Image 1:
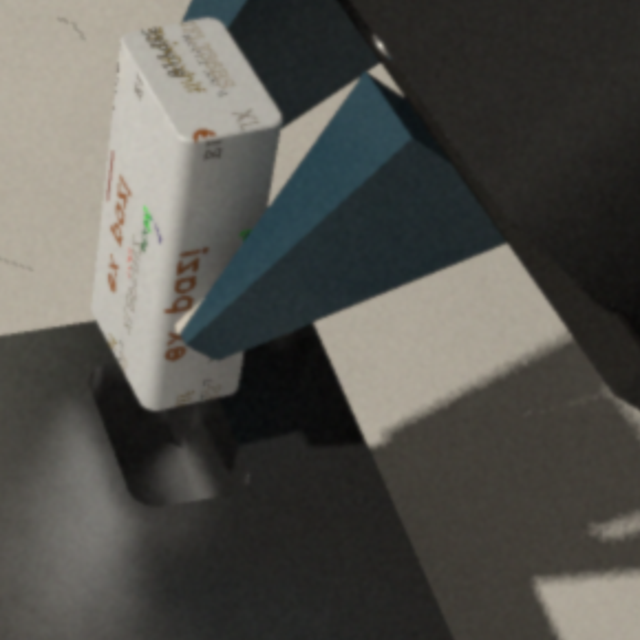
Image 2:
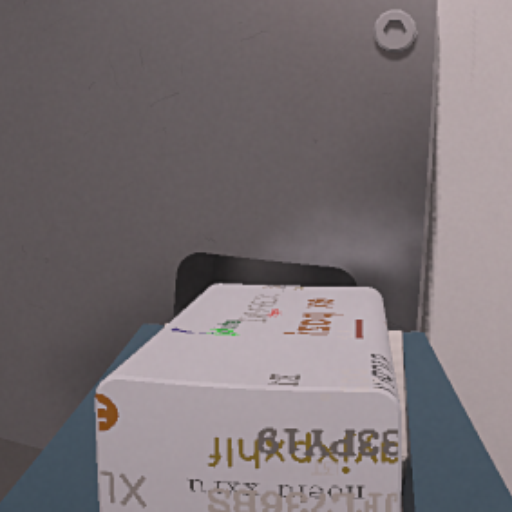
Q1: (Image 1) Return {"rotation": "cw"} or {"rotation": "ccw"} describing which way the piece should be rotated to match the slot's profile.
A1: {"rotation": "cw"}
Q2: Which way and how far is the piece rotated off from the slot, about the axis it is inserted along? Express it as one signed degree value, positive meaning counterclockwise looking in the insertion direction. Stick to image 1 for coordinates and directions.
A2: +3.9°
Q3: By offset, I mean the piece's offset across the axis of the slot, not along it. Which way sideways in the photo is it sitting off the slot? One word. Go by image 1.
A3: left
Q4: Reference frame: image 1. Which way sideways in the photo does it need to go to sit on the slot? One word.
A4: right
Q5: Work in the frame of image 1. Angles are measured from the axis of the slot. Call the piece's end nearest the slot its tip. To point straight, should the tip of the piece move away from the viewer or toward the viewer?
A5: away
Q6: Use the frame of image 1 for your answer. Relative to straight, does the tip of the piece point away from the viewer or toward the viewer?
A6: toward
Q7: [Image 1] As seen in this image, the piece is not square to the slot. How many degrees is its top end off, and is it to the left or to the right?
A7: 2.4 degrees, to the left
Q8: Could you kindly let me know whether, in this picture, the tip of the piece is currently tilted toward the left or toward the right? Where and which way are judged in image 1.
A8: The tip is tilted toward the right.
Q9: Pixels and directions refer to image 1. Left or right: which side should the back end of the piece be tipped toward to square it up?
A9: Right
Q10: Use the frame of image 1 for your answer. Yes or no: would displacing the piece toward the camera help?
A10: Yes
